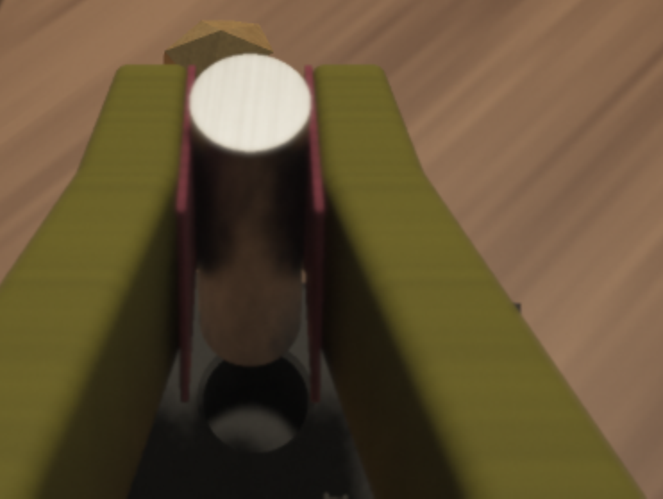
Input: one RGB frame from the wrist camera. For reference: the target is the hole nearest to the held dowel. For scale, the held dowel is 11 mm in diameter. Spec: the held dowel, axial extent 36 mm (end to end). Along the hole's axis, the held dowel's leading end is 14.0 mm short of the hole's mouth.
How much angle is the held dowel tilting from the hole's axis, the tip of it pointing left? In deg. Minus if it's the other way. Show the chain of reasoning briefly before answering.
Tip at (250, 317)
30 mm back along its center line: (250, 145)
If it were straight, that would be at (248, 153)
The difference has a component of 1.3 px right
At about 10.69 px/mm, that's 1.3 / 10.69 = 0.1 mm
Its tail end leans asin(0.1 / 30) = 0° that way
So: 0

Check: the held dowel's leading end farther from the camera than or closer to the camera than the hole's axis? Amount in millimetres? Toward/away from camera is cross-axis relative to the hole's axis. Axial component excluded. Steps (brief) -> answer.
Tip at (250, 317), hole at (255, 396)
Gap along the axis ≈ 14.0 mm
Pushed straight in, it lands at (250, 380)
Its miss has a component of 16.1 px farther from the camera
Scale that way ≈ 8.55 px/mm
Offset = 16.1 / 8.55 = 1.9 mm
So: Farther, 1.9 mm

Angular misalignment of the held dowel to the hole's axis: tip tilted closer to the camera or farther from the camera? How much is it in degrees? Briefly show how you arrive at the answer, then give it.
Tip at (250, 317)
30 mm back along its center line: (250, 145)
If it were straight, that would be at (248, 153)
The difference has a component of 8.2 px farther from the camera
At about 9.0 px/mm, that's 8.2 / 9.0 = 0.9 mm
Its tail end leans asin(0.9 / 30) = 2° that way, so its tip points closer to the camera
So: Closer, 2°

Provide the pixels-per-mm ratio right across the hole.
8.8
